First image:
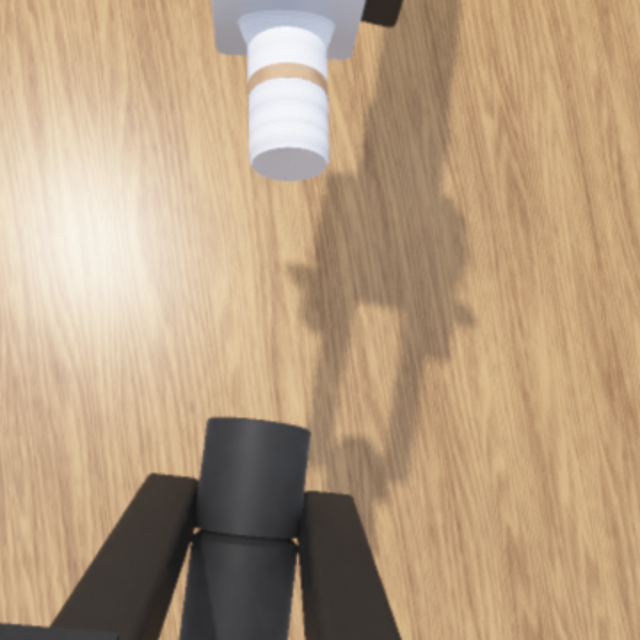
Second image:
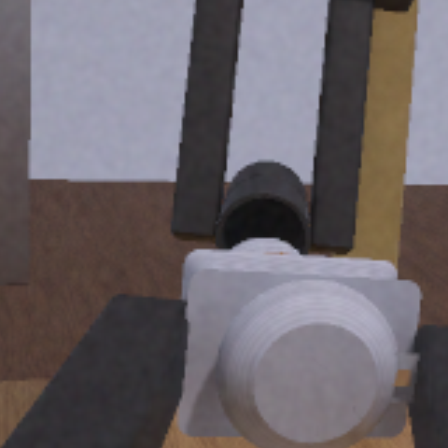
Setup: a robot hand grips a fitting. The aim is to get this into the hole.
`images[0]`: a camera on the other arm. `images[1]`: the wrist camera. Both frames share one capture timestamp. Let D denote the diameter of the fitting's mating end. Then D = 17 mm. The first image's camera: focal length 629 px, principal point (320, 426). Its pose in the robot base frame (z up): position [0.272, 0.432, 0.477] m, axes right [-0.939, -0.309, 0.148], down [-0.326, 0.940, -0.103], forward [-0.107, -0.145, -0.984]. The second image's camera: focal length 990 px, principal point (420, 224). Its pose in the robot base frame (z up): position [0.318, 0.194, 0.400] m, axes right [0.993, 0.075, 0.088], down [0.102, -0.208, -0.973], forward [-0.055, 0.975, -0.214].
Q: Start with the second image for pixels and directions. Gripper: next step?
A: Swing the fitting's back end 8° left and 2° down in the image, pivoting on its tip. Move the fitting 0.9 mm left and 5.0 mm down in the image. Then push it straight in.
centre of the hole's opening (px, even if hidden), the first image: (259, 425)
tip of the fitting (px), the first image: (289, 165)
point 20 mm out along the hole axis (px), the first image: (270, 333)
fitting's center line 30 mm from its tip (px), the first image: (286, 28)
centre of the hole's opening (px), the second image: (263, 238)
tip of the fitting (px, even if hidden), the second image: (262, 283)
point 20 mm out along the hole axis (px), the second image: (261, 260)
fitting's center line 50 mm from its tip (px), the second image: (309, 370)
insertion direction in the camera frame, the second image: [-0.13, -0.22, 0.97]
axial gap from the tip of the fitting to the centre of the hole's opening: 55.9 mm
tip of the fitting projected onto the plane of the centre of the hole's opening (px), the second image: (266, 217)
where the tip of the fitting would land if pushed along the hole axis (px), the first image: (258, 422)
